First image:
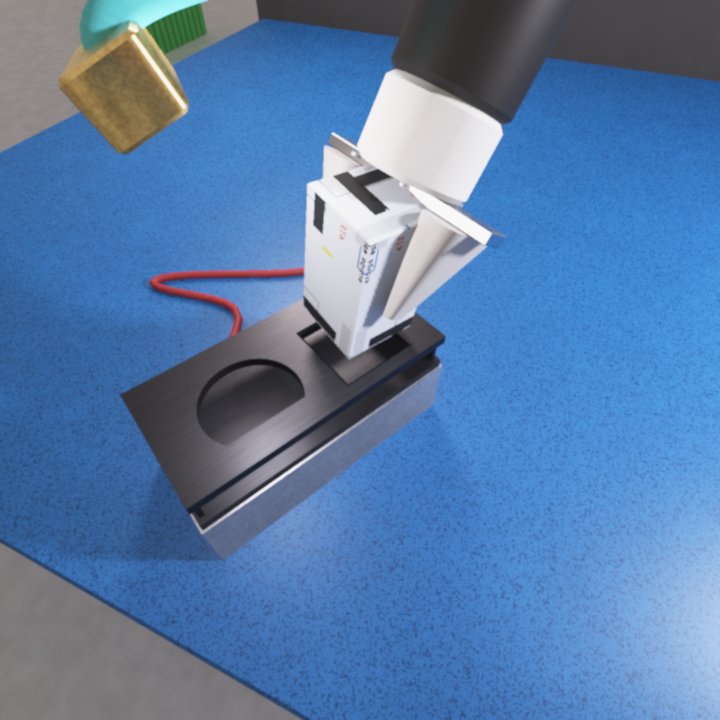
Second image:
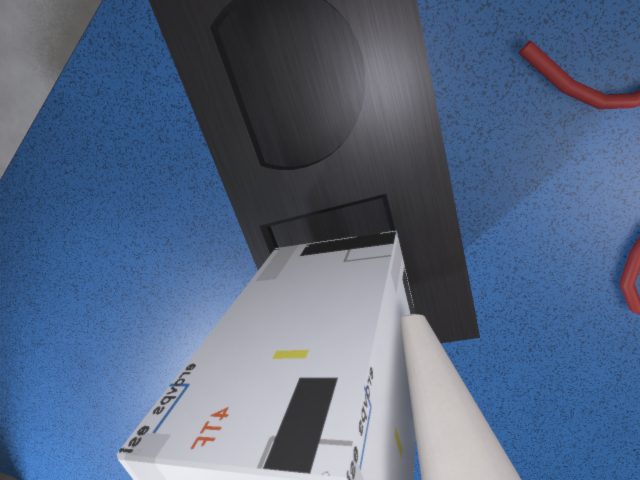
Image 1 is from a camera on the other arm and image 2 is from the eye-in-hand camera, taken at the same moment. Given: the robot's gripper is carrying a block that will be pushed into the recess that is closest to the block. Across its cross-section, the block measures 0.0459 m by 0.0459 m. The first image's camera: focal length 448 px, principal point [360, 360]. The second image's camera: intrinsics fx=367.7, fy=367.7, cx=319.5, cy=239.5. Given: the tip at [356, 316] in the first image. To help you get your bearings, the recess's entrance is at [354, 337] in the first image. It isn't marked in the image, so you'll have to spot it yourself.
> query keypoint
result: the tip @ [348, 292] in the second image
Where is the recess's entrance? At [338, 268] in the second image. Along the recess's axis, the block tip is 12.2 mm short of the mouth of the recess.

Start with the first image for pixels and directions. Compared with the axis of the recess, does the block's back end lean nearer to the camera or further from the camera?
nearer

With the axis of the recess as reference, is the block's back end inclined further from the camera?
no

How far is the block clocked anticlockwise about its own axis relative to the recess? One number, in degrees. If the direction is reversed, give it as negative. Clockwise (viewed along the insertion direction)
-2

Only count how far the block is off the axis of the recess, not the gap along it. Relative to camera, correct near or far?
Near
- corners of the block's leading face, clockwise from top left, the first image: [304, 306], [363, 279], [408, 326], [348, 358]
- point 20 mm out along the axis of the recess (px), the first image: [354, 314]
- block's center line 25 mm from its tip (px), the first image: [362, 287]
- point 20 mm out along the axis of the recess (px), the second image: [332, 294]
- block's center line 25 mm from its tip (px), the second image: [333, 336]
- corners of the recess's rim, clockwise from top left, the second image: [265, 228], [382, 199], [410, 307], [302, 326]
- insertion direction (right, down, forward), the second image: [0.15, -0.39, 0.91]
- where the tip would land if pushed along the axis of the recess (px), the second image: [351, 276]
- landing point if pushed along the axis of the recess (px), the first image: [356, 330]
